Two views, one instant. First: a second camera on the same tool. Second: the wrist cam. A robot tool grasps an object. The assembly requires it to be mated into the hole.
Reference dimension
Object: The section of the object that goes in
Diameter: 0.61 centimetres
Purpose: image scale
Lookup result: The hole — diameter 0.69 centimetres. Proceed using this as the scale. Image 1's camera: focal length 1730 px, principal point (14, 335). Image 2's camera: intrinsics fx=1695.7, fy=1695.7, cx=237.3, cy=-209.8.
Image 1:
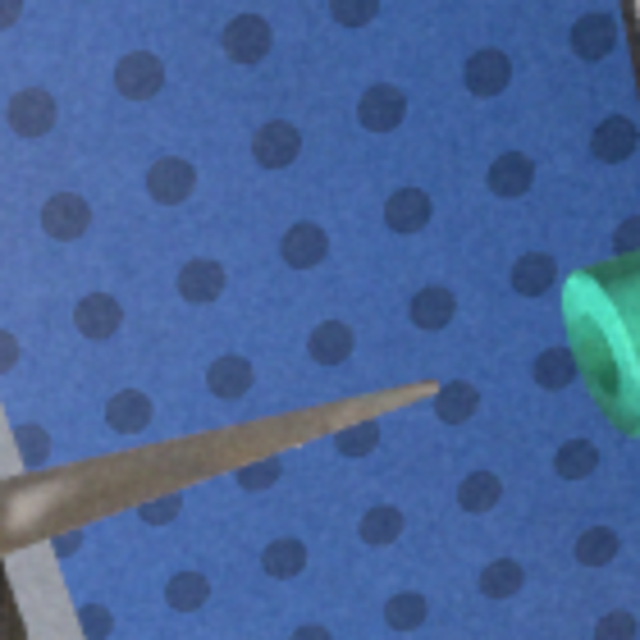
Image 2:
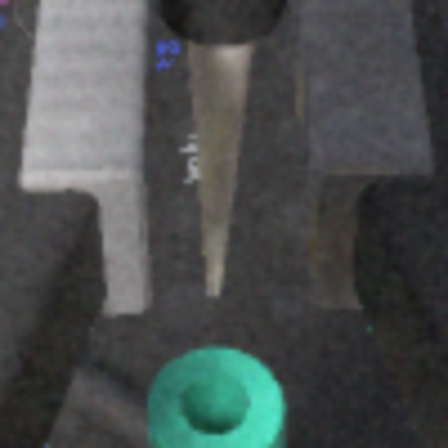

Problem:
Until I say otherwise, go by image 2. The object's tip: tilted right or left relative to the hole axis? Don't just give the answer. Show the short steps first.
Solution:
Tip at (214, 292)
30 mm back along its center line: (219, 71)
If it were straight, that would be at (207, 74)
The difference has a component of 11.9 px right
At about 11.61 px/mm, that's 11.9 / 11.61 = 1.0 mm
Its tail end leans asin(1.0 / 30) = 2° that way, so its tip points left
=> left
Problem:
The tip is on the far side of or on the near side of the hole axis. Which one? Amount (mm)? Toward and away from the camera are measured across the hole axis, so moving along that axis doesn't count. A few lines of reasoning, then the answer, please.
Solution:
Image 2: tip at (214, 292), hole at (215, 403)
Image 1: tip at (436, 385), hole at (599, 355)
Let g be the gap along the axis, d the offset away from image 2's camera, and s the offset to the right in image 2
s ≈ 0.2 mm
In image 2 it looks 10.2 mm out along the axis: 0.55 g + 0.83 d = 10.2
In image 1 it looks 12.3 mm out along the axis: 0.96 g + 0.27 d - 0.11 s = 12.3
Solving: g = 11.5 mm, d = 4.7 mm
=> far side, 4.7 mm
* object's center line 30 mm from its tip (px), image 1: (75, 494)
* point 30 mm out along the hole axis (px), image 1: (230, 481)
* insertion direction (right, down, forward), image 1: [0.95, -0.32, -0.01]
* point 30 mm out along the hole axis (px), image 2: (209, 204)
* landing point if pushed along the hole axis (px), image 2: (216, 364)
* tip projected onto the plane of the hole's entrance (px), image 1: (576, 338)
